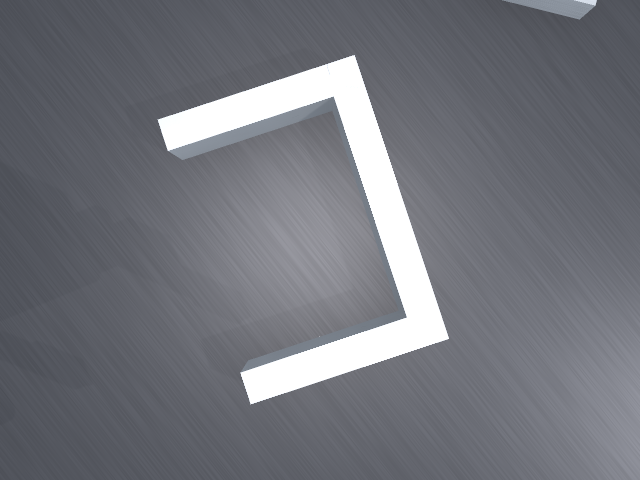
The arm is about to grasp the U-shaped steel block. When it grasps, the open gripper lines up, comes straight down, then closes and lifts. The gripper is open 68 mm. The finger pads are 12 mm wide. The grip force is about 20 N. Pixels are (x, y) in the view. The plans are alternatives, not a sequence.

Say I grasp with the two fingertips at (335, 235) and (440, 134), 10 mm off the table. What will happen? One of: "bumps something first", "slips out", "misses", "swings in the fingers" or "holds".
swings in the fingers

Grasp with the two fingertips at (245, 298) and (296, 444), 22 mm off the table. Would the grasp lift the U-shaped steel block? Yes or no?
No

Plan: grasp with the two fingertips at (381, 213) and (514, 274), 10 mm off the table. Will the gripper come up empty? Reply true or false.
true

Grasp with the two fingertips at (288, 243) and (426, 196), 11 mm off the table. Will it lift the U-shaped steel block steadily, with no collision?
Yes

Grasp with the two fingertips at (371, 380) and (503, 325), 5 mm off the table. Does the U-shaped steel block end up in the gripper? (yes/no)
no

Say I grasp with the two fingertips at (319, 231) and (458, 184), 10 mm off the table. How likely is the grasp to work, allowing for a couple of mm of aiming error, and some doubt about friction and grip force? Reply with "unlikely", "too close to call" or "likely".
likely
